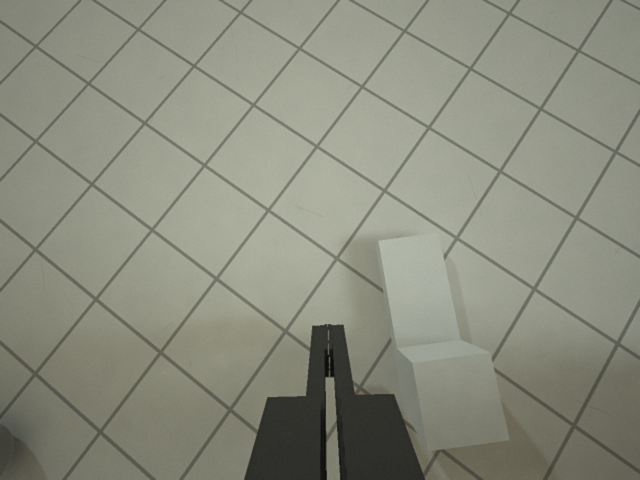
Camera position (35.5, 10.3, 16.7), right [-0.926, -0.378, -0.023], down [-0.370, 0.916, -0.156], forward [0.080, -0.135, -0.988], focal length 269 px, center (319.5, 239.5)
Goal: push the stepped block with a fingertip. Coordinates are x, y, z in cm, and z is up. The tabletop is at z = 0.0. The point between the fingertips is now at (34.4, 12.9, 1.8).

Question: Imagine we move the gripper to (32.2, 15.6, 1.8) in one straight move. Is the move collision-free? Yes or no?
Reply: Yes

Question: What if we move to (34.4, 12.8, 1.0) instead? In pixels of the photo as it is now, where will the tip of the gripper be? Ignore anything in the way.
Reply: (329, 330)

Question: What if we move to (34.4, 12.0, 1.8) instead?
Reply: (334, 319)

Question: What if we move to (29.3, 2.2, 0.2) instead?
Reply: (465, 198)
